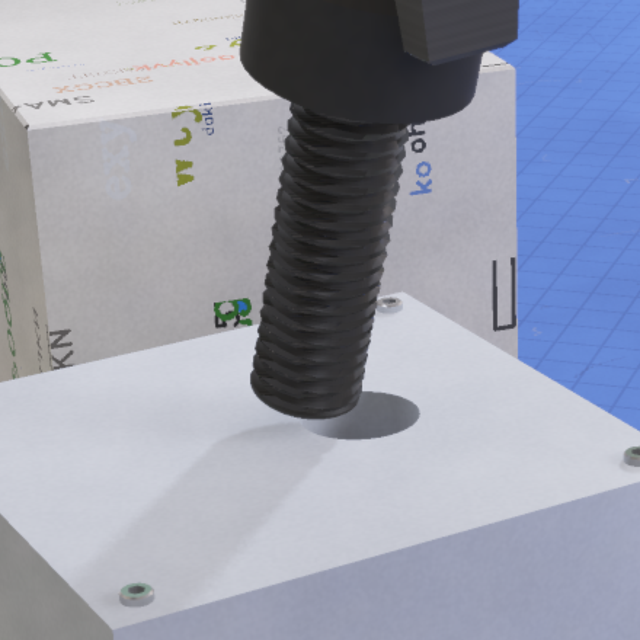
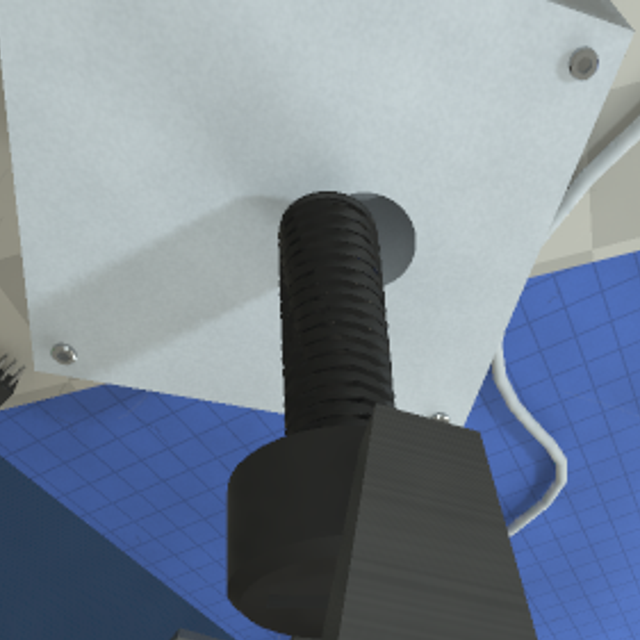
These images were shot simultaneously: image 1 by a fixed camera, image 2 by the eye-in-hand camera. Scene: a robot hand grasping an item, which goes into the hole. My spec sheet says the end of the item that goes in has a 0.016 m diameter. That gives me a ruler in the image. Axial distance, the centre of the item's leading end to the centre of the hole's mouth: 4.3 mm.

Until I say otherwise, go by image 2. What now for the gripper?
Swing the item's tail end 2 degrees to the left and 14 degrees toward the viewer, pivoting on its leading end. Move the item 6 mm to the right and 4 mm away from the viewer. Then slide it straight in.

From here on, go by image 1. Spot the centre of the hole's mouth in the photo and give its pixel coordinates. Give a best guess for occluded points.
(359, 415)

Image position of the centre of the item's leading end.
(304, 391)

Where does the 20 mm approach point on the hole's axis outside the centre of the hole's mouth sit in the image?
(353, 280)

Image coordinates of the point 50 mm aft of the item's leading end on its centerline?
(360, 58)

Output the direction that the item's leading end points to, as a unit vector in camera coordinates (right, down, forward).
[-0.17, 0.80, 0.58]

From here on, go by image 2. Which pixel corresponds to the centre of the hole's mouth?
(365, 243)

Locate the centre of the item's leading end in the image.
(328, 230)

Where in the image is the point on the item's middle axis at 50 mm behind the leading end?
(346, 503)

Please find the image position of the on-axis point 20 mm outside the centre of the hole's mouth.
(369, 310)

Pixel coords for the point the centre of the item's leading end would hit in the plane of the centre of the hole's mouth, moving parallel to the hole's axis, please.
(328, 217)

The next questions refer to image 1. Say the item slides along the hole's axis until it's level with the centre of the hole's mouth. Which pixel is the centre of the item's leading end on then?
(306, 419)
